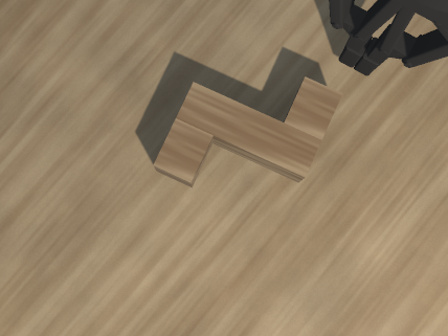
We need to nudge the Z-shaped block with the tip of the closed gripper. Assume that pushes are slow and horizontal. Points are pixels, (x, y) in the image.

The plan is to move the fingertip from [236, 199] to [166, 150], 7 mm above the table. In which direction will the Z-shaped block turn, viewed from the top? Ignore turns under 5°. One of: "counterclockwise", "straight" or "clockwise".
clockwise
